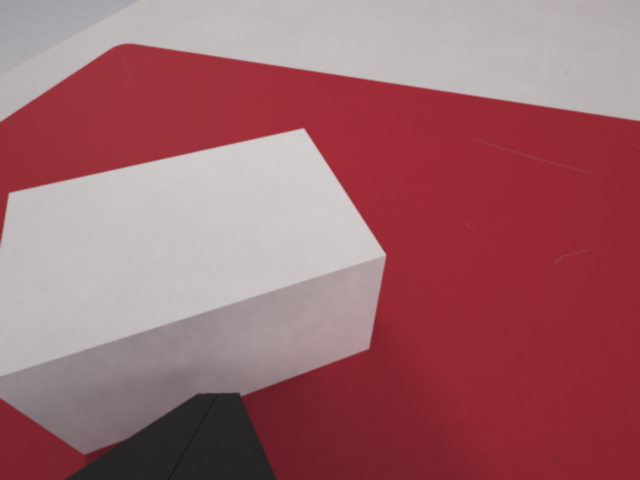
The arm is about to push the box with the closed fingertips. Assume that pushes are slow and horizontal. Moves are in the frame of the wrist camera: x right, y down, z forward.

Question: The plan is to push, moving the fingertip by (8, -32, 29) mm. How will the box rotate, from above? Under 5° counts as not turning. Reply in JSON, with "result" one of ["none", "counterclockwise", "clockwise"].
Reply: {"result": "counterclockwise"}

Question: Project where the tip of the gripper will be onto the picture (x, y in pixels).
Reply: (269, 271)
